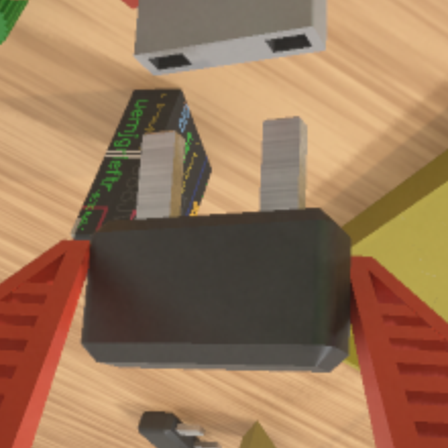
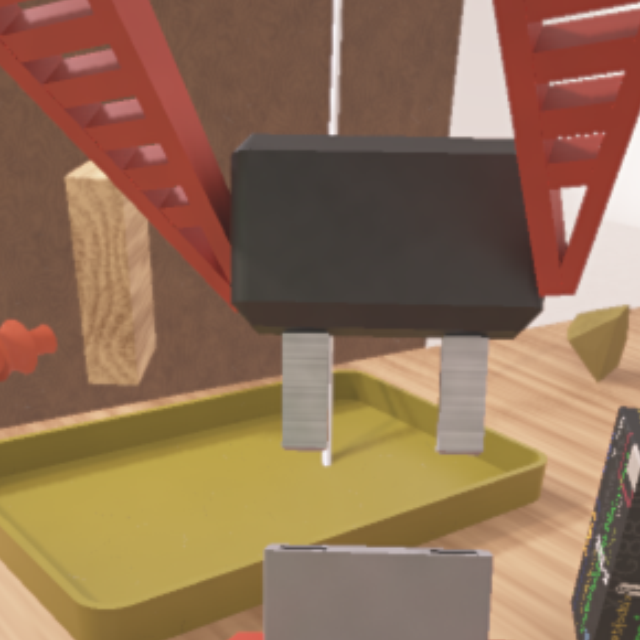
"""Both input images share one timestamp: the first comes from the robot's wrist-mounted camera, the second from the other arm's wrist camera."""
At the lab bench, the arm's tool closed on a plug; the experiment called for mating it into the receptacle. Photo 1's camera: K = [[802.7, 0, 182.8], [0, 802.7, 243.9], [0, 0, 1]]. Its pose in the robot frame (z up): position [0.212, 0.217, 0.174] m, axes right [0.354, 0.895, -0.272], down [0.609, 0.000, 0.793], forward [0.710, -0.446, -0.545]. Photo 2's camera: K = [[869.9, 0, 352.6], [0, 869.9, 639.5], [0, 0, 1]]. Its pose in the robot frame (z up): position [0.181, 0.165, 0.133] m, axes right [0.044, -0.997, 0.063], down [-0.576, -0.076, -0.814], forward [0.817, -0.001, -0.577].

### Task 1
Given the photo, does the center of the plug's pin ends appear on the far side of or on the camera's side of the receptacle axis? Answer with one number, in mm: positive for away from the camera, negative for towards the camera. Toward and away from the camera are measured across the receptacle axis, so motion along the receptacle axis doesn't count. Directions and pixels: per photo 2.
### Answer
0.0

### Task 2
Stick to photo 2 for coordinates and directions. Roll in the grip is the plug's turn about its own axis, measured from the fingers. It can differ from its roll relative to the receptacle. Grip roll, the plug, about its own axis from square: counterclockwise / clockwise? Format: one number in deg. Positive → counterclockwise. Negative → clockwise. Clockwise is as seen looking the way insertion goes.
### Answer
+23
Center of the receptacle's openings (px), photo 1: (227, 53)
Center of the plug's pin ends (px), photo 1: (222, 128)
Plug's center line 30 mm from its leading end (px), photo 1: (212, 304)
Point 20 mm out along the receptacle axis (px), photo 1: (221, 162)
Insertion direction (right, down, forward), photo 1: [0.06, -0.97, 0.24]
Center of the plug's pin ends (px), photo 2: (382, 452)
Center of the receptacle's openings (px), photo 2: (378, 550)
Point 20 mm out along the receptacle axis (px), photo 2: (382, 408)
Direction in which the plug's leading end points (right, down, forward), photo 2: [-0.03, 0.98, 0.20]
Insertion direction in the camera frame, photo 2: [-0.03, 0.98, 0.21]
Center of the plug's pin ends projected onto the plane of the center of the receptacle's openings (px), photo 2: (378, 550)
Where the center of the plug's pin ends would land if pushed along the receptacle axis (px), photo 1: (227, 53)

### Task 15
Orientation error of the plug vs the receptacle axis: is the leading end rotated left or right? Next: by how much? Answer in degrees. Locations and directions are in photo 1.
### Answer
0 degrees
